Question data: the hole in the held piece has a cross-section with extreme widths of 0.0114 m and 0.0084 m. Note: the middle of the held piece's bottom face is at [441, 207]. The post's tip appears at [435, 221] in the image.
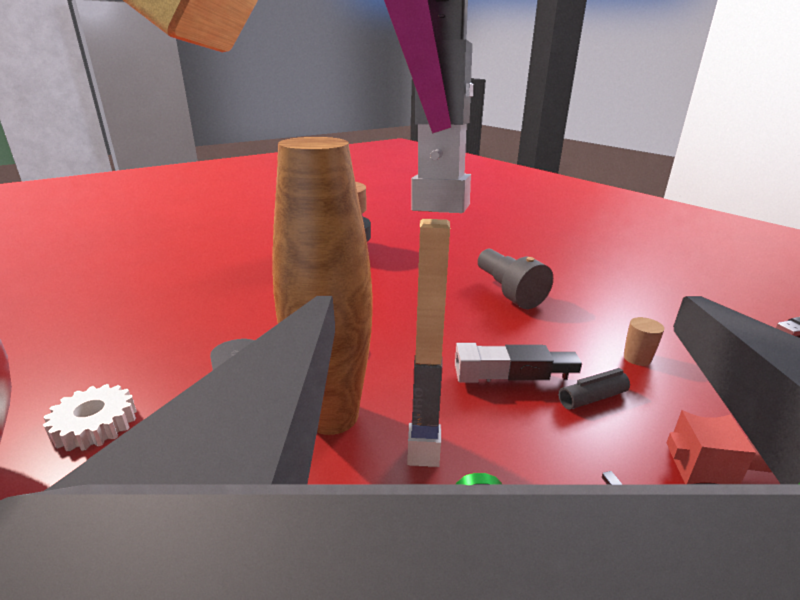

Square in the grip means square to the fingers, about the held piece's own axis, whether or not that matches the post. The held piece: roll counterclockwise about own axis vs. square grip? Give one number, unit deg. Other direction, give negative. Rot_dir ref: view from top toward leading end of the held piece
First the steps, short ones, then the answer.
Across its leading end, its midline runs from [416, 206] to [467, 209]
Square in the fingers, that would run from [415, 207] to [467, 207]
So it's rolled about 12° clockwise
So: -12

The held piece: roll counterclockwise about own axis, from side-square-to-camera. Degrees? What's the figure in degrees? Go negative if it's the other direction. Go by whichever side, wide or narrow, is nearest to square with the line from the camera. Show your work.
Across its leading end, its midline runs from [416, 206] to [467, 209]
Square to the camera, that would run from [415, 207] to [467, 207]
So it's rolled about 11° clockwise
So: -11

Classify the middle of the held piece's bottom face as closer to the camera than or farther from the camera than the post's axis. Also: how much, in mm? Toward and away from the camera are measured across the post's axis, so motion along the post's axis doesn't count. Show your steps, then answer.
Leading end at [441, 207], post at [435, 221]
Gap along the axis ≈ 5.1 mm
Pushed straight on, it lands at [440, 221]
Its miss has a component of 0.3 px farther from the camera
Scale that way ≈ 0.87 px/mm
Offset = 0.3 / 0.87 = 0.3 mm
So: farther, 0.3 mm

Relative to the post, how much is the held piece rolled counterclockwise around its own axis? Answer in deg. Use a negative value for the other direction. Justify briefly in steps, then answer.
Across its leading end, its midline runs from [416, 206] to [467, 209]
Matched to the post, that would run from [415, 207] to [467, 207]
So it's rolled about 12° clockwise
So: -12

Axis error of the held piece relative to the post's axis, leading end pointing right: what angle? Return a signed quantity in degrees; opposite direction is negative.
2

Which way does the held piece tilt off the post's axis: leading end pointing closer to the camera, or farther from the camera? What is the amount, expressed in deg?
closer, 5 deg

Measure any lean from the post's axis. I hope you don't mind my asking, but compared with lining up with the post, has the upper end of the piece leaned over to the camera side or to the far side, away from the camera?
Far side
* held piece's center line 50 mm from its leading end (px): [444, 52]
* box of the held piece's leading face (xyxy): [410, 202, 470, 213]
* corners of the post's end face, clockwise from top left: [423, 218], [446, 219], [447, 224], [423, 223]
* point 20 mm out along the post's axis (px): [437, 165]
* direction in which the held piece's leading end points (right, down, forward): [0.01, 0.92, 0.39]
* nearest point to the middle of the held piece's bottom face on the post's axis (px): [435, 207]
